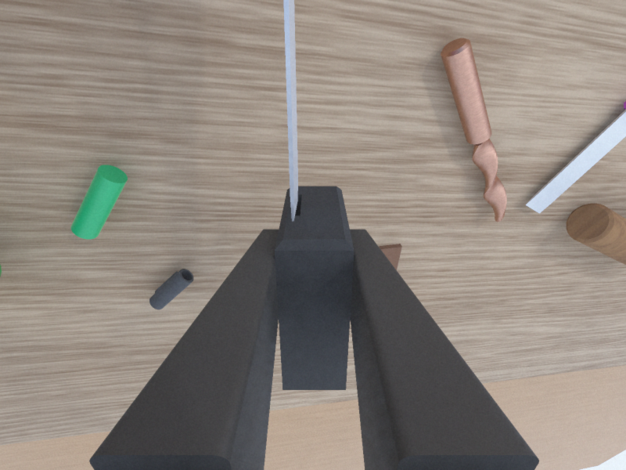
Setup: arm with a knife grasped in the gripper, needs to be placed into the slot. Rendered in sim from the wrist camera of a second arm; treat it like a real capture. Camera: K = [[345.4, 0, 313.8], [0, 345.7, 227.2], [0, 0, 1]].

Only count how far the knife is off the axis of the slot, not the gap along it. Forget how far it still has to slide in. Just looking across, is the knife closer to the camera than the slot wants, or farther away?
closer
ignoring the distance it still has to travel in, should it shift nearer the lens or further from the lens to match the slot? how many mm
further from the lens, 9.8 mm
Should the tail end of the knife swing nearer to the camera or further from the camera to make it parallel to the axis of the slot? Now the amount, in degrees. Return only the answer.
0.0°
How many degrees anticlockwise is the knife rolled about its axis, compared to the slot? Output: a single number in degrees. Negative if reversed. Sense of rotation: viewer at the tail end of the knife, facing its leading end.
-1.5
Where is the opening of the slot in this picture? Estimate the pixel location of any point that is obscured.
(296, 204)
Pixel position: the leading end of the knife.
(295, 210)
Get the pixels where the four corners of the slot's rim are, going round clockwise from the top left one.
(294, 194), (301, 194), (300, 215), (290, 215)
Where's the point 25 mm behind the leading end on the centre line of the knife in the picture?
(292, 130)
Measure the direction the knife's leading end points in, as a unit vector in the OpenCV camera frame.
[0.00, 0.90, 0.44]
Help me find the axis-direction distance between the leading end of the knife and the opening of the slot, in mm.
2.1
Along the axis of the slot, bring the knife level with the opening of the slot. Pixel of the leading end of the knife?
(295, 216)
